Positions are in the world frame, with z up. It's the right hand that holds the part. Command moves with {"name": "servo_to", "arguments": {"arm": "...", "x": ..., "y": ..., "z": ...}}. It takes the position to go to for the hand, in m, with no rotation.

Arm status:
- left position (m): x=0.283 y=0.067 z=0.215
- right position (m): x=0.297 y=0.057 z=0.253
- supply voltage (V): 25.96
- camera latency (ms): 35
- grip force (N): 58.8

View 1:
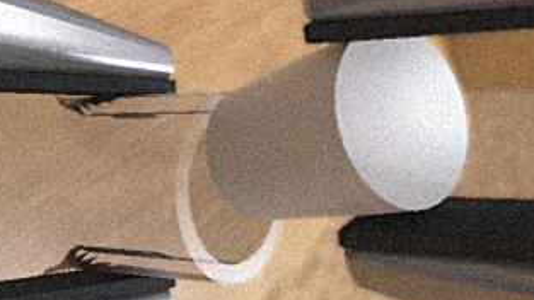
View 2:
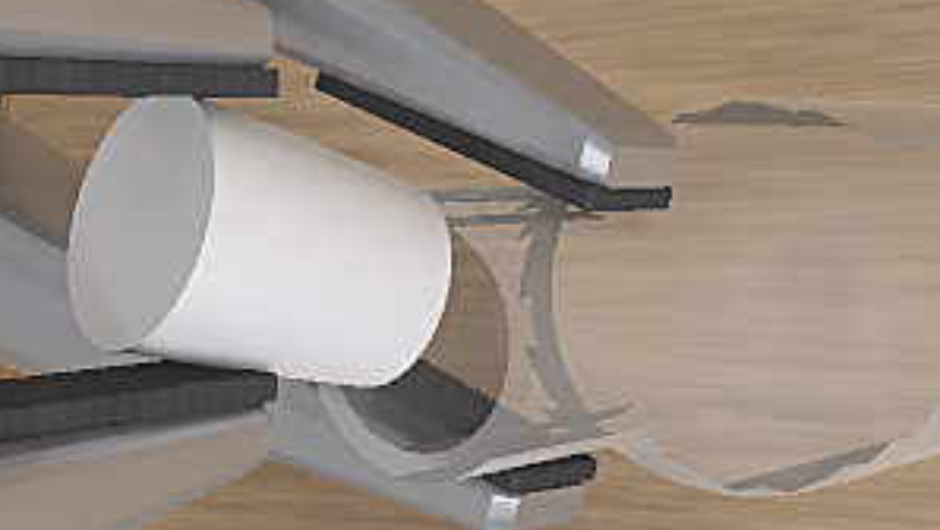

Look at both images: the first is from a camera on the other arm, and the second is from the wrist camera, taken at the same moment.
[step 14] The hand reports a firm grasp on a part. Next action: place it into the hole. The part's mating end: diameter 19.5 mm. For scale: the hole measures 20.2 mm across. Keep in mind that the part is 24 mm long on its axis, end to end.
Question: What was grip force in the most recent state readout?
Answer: 58.8 N
